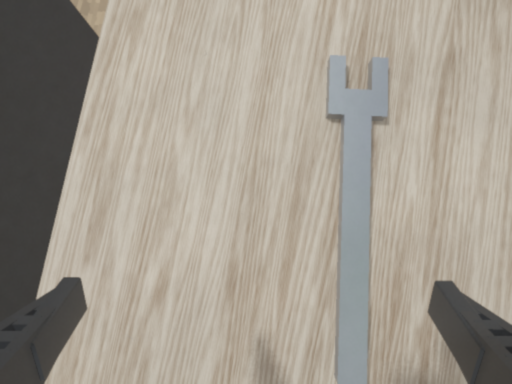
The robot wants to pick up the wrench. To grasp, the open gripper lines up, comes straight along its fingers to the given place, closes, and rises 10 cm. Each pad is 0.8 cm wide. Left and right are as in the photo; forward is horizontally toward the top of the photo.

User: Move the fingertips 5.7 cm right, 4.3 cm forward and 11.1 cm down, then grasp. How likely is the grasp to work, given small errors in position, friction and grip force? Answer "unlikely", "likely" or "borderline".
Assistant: likely

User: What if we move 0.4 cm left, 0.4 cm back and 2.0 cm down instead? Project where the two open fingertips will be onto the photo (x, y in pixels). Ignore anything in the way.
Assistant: (101, 298) and (390, 301)

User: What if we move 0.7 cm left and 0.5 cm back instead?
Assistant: (56, 314) and (403, 317)

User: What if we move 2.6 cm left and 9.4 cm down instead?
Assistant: (117, 266) and (295, 267)

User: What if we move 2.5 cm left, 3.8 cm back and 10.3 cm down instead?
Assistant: (121, 339) and (295, 341)

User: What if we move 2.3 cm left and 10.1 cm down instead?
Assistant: (127, 265) and (299, 266)

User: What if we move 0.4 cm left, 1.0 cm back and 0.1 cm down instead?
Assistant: (67, 331) and (413, 335)

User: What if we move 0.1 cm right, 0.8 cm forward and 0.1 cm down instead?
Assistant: (90, 260) and (429, 263)
